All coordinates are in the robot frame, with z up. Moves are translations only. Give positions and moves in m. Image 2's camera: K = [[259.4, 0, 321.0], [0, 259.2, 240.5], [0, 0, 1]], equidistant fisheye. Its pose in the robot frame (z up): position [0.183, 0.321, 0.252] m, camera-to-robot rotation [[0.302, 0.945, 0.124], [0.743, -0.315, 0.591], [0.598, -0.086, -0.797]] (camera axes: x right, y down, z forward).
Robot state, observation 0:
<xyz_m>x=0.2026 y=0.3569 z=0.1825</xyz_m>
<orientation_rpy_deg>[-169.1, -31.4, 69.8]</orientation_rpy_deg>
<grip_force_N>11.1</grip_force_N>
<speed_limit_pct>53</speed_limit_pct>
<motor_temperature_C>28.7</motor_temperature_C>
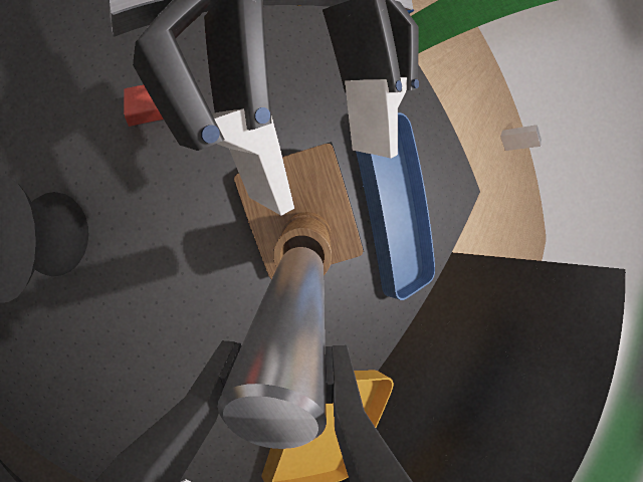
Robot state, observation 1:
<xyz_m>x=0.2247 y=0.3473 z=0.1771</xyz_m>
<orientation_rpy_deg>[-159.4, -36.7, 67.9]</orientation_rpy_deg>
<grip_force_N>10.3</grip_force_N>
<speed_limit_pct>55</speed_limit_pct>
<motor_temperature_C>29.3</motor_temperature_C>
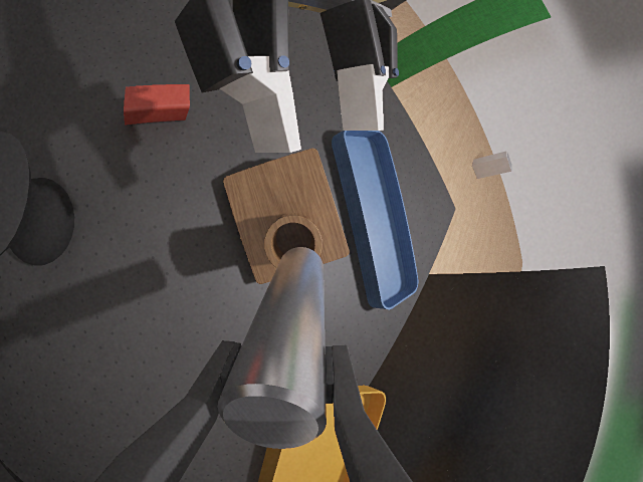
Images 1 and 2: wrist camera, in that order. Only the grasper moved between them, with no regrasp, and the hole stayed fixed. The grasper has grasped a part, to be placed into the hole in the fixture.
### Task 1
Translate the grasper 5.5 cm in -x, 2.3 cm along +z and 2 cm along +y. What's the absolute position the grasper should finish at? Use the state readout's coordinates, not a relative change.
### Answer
x=0.1697 y=0.3673 z=0.2001

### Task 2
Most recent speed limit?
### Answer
55%

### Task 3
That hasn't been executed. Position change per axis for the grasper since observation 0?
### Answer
x=0.0221 y=-0.0096 z=-0.0054

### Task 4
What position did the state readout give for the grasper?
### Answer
x=0.2247 y=0.3473 z=0.1771
